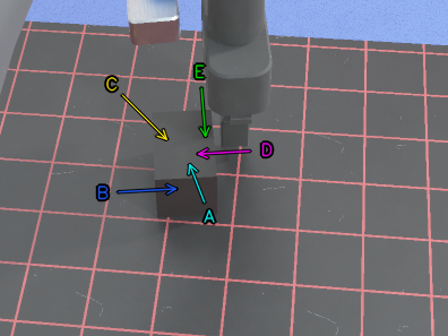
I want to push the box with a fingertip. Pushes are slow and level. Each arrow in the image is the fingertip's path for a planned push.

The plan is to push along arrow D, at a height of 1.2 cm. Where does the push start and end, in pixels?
From (250, 151) to (198, 153)

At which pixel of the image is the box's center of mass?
(184, 163)

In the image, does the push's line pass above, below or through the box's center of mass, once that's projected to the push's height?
Above it

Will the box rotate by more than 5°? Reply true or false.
true
